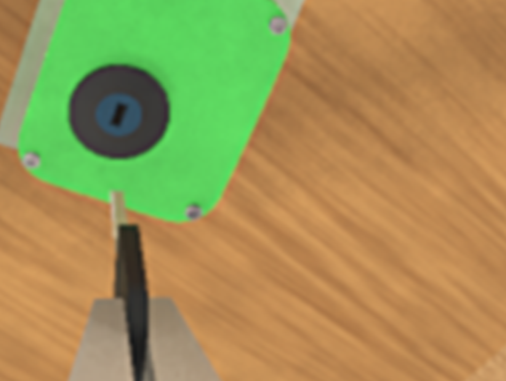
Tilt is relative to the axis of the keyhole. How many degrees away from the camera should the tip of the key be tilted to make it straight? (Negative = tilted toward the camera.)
6°
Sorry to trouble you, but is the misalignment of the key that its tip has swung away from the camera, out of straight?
No
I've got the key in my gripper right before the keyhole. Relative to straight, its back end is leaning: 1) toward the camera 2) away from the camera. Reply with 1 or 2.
2
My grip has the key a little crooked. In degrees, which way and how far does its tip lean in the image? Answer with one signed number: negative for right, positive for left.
6°
